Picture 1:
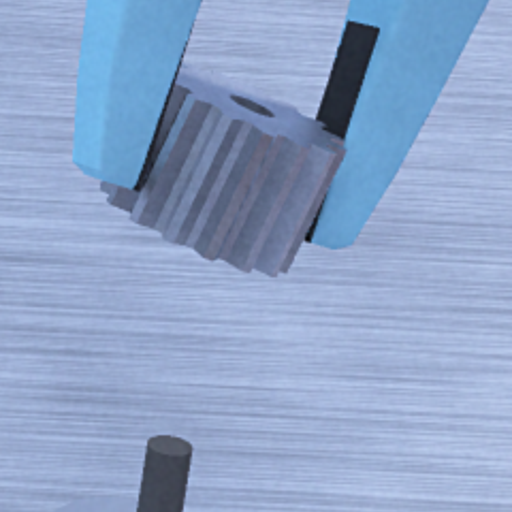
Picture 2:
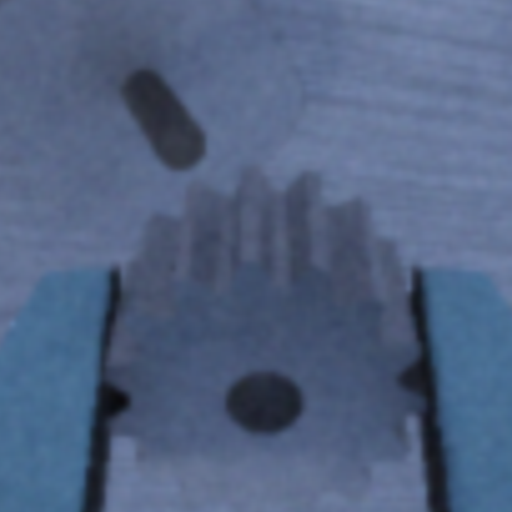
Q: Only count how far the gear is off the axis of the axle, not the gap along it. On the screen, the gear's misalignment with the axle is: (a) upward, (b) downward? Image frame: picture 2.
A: (b) downward

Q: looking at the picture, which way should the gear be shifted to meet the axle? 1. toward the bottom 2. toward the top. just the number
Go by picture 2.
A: 2

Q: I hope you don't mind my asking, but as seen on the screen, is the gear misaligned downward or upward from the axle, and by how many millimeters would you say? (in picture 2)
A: Downward, 3.2 mm

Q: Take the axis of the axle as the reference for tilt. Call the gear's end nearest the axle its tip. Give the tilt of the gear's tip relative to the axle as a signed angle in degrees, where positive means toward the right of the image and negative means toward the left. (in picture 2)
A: +18.2°

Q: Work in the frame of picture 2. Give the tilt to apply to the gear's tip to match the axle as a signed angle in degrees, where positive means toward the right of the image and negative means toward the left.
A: -18.2°
